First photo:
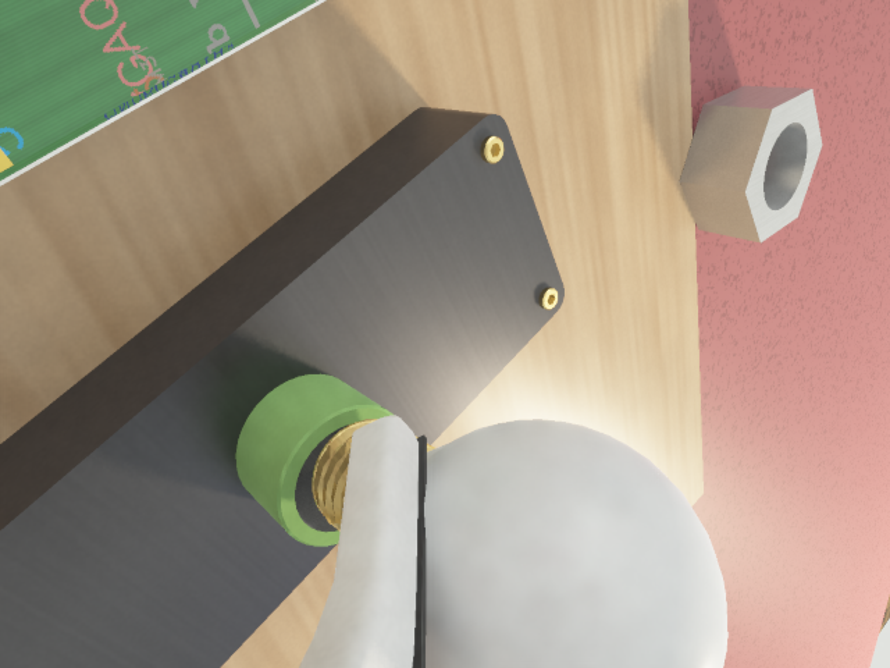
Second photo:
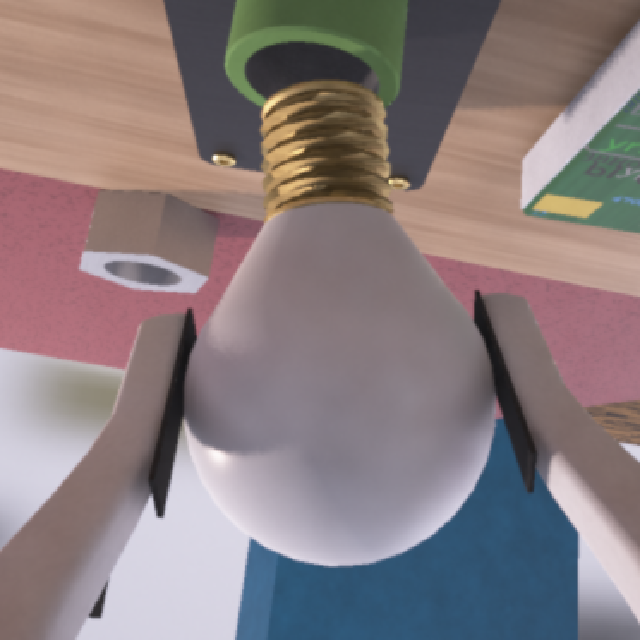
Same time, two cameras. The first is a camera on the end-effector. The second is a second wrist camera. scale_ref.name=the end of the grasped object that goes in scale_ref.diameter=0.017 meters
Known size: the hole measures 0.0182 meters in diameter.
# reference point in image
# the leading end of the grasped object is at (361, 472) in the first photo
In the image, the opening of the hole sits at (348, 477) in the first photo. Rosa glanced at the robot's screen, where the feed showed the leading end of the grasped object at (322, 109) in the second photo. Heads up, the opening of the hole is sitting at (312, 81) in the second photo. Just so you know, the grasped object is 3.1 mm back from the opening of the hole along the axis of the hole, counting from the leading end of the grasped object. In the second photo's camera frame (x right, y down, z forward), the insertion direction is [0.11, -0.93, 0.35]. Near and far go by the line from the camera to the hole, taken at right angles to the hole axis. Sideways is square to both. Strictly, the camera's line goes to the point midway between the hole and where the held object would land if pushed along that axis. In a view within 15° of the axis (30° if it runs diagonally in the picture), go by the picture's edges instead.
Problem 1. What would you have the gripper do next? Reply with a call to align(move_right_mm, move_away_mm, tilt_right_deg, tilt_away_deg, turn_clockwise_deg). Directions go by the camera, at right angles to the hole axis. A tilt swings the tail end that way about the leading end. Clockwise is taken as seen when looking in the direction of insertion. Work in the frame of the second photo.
align(-1.9, -1.5, -10, 0, 0)
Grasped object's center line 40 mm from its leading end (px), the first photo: (549, 603)
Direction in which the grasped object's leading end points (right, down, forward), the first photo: [-0.57, -0.17, 0.80]
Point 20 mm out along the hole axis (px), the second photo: (291, 219)
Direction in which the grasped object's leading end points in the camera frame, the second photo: [-0.06, -0.94, 0.34]
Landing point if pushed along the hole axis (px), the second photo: (325, 89)
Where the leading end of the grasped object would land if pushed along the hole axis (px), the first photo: (350, 462)
